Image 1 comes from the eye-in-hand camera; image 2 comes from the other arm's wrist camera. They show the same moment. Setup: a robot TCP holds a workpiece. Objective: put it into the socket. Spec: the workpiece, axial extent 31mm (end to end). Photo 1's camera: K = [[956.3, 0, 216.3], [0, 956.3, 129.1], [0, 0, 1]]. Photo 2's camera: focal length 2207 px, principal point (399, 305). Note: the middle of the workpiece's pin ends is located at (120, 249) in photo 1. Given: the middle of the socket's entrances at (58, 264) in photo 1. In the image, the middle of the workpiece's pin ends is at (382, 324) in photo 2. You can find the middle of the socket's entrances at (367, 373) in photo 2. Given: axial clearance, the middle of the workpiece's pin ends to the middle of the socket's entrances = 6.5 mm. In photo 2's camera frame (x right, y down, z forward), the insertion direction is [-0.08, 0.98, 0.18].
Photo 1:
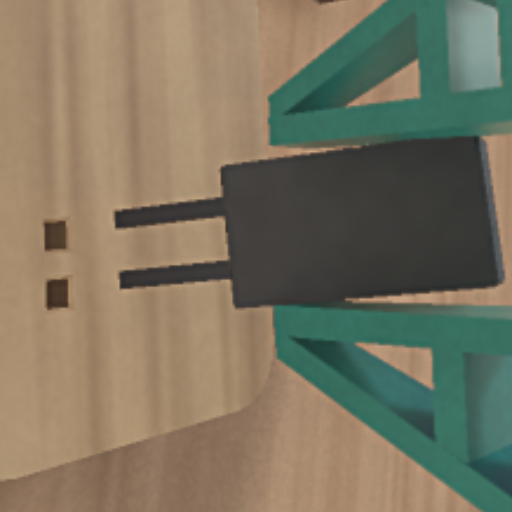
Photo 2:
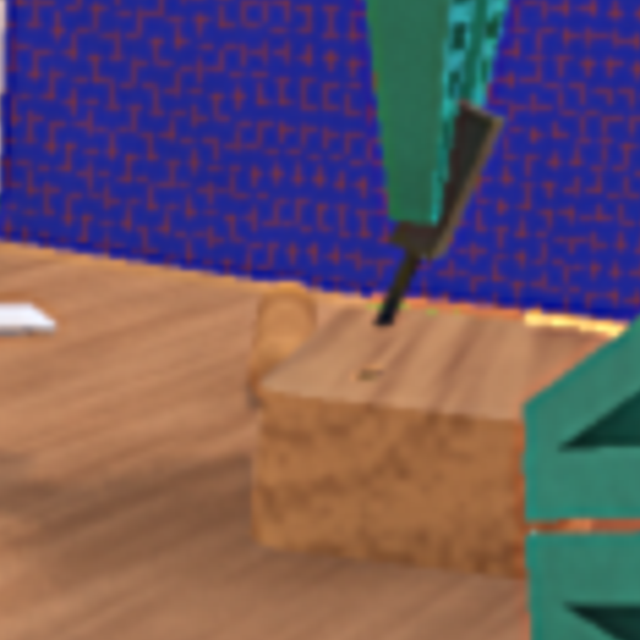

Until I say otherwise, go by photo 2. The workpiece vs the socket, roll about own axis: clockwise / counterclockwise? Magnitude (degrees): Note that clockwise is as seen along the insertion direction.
2° clockwise

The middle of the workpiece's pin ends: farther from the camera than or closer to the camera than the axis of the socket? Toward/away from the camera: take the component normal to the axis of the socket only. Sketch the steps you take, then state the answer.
Photo 2: leading end at (382, 324), socket at (367, 373)
Photo 1: leading end at (120, 249), socket at (58, 264)
Let g be the gap along the axis, d the offset away from photo 2's camera, and s the offset to the right in photo 2
s ≈ 1.6 mm
In photo 2 it looks 6.5 mm out along the axis: 0.98 g + 0.21 d = 6.5
In photo 1 it looks -1.3 mm across the axis (down is positive): -0.97 d - 0.25 s = -1.3
Solving: g = 6.4 mm, d = 0.9 mm
Answer: Farther

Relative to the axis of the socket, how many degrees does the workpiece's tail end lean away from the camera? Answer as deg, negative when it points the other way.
1

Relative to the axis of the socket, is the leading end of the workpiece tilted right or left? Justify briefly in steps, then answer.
Leading end at (382, 324)
30 mm back along its center line: (477, 114)
If it were straight, that would be at (400, 94)
The difference has a component of 78.6 px right
At about 7.74 px/mm, that's 78.6 / 7.74 = 10.2 mm
Its tail end leans asin(10.2 / 30) = 20° that way, so its leading end points left
Answer: Left
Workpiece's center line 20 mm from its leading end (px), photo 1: (351, 224)
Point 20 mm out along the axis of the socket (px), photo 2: (378, 221)
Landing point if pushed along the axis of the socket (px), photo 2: (379, 372)
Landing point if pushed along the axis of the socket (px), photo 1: (70, 249)
